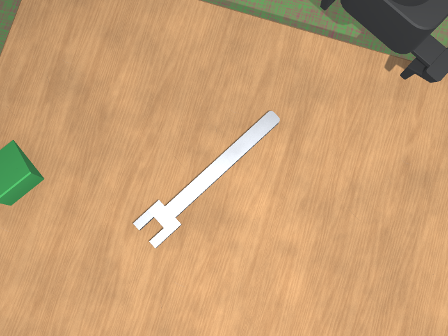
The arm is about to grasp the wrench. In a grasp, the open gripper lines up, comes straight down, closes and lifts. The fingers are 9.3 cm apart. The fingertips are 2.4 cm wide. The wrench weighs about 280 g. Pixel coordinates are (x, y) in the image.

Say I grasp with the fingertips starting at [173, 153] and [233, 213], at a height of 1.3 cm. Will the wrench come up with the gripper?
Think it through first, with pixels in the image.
Way in: clear.
Between the pads: nothing. They close 0.4 cm short of it.
Answer: No.
